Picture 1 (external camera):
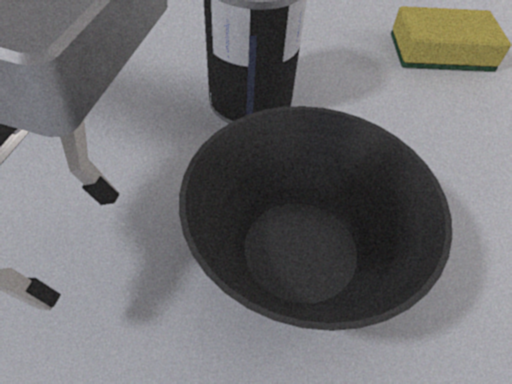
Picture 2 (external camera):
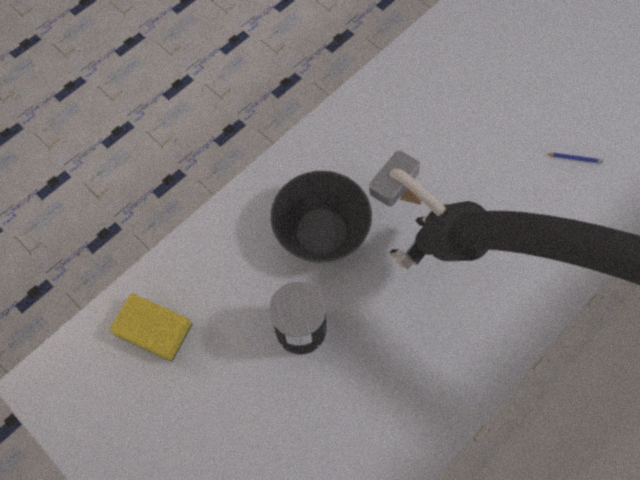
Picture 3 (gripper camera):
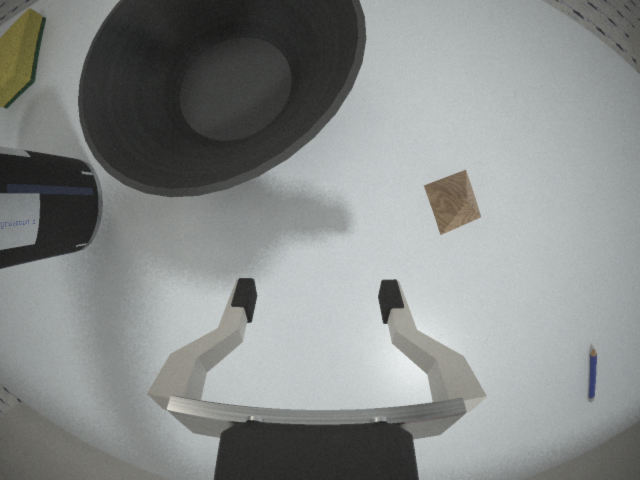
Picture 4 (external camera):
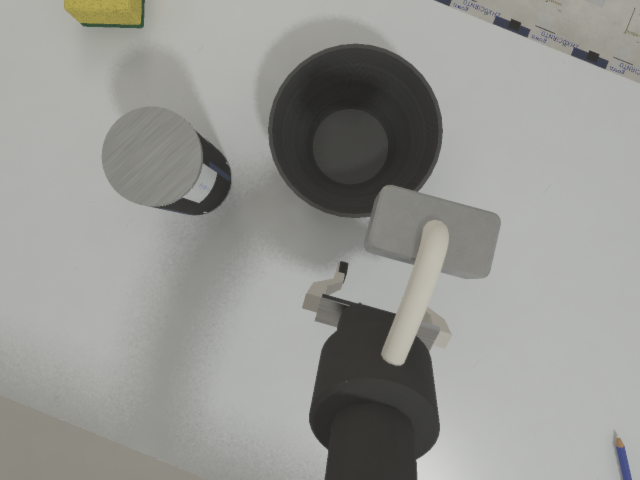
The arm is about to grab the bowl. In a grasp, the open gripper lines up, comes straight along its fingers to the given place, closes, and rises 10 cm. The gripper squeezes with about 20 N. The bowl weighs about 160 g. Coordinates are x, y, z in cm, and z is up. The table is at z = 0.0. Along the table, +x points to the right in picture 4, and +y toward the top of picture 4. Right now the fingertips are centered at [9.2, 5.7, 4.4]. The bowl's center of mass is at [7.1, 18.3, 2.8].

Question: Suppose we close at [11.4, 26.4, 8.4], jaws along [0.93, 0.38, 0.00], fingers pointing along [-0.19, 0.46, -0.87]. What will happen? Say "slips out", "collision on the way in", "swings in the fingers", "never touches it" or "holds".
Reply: never touches it
